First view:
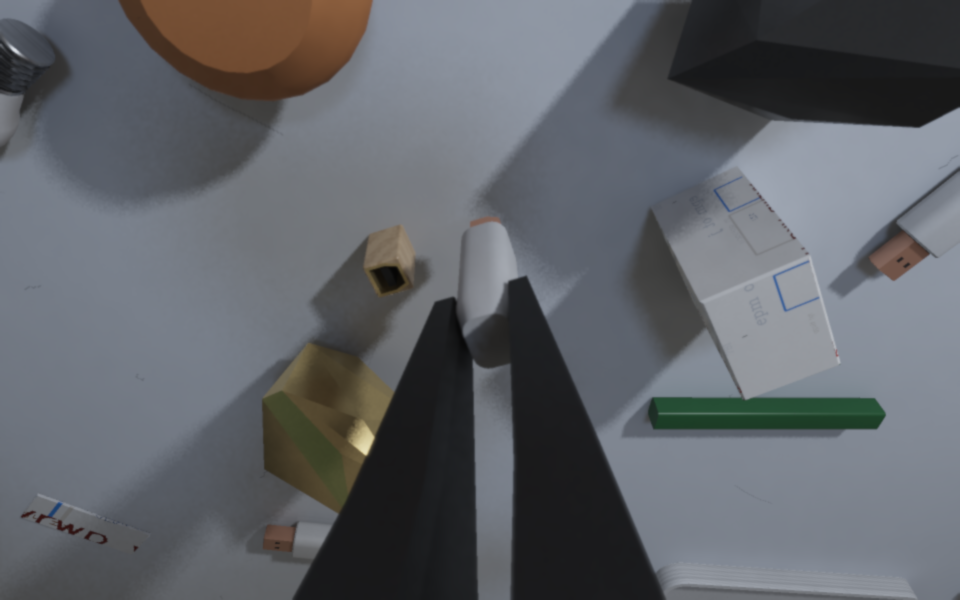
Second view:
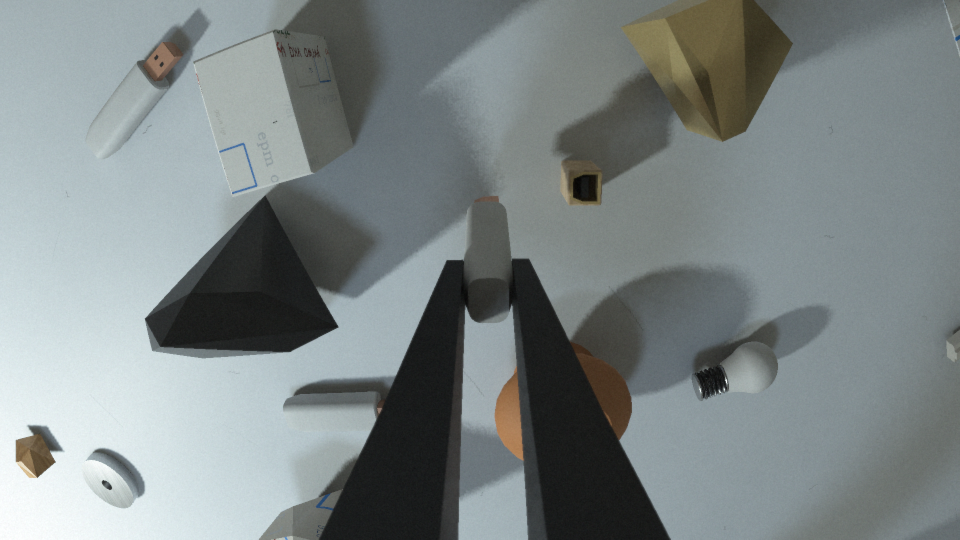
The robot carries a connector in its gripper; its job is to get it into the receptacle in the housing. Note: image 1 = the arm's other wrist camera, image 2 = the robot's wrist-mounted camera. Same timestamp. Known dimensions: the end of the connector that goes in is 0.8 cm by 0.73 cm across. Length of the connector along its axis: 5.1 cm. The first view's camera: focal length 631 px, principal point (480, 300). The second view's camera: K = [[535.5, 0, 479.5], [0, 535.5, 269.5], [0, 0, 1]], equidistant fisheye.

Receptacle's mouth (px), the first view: (388, 278)
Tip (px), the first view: (488, 230)
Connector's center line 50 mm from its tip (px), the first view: (491, 337)
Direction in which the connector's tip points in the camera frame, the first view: [0.00, -0.50, 0.87]
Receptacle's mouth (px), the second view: (585, 188)
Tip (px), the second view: (486, 208)
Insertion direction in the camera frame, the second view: [0.01, -0.37, 0.93]
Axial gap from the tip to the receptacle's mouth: 0.7 mm
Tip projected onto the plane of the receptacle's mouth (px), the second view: (486, 207)
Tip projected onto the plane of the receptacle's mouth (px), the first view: (488, 229)
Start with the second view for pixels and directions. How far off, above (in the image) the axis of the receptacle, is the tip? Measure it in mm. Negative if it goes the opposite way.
-6.5
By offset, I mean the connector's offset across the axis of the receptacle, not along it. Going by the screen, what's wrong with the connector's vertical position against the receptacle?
It's low
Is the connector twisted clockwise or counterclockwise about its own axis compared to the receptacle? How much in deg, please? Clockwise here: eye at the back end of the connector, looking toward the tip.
0 degrees
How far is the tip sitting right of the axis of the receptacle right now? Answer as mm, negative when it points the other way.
-30.1
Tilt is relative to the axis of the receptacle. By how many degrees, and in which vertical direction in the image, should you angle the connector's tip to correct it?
8° down
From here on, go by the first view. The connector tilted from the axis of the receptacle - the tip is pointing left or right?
Right
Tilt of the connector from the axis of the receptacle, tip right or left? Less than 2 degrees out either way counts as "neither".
Right
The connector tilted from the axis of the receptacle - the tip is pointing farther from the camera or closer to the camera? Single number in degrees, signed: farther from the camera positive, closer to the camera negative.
+8
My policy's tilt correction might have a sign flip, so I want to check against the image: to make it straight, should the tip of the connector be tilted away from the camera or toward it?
The tip should be tilted toward the camera.
